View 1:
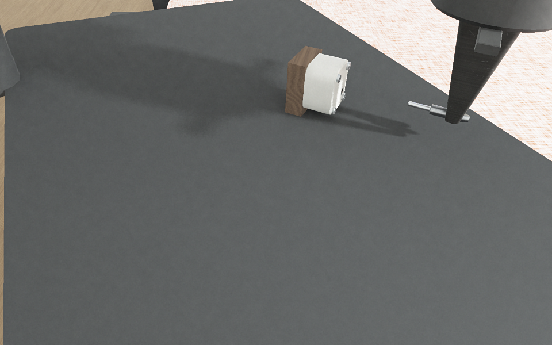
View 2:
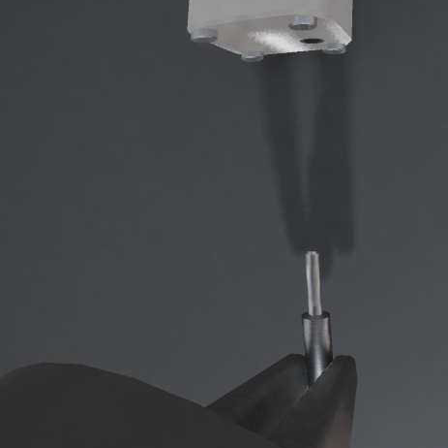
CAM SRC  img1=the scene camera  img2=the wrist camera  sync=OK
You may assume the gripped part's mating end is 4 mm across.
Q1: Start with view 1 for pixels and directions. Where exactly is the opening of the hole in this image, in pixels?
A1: (342, 91)

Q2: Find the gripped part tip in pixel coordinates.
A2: (408, 103)

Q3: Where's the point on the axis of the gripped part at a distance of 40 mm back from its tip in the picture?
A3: (459, 116)

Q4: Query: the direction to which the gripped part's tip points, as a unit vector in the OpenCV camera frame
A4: [-0.89, -0.32, 0.33]

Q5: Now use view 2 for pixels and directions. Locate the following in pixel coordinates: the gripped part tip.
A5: (312, 250)

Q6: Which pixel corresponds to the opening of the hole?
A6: (312, 40)

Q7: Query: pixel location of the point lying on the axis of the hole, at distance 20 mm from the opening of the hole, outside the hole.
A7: (311, 114)

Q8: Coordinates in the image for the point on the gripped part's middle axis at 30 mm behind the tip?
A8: (318, 354)

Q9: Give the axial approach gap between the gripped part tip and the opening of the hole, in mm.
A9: 56 mm

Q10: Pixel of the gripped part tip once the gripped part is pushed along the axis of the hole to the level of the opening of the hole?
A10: (308, 37)

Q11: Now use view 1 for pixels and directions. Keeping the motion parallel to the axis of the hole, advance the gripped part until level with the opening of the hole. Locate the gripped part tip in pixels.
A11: (342, 86)

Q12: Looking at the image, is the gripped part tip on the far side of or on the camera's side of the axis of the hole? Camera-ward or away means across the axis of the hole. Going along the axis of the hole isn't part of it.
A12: Camera's side

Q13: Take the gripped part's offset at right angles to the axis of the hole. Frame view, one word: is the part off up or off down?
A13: up

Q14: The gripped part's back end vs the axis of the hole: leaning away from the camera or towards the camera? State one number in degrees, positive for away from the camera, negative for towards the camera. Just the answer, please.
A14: -1
